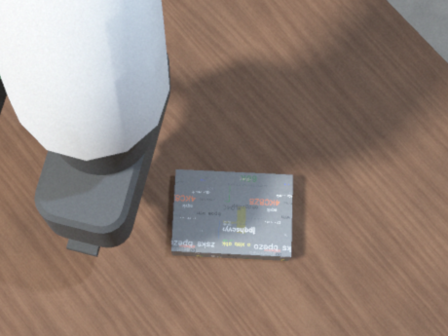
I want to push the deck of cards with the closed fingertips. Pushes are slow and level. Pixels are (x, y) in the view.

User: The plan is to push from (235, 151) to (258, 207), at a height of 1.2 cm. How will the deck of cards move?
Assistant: It slides, and turns clockwise by about 30° (seen from above).
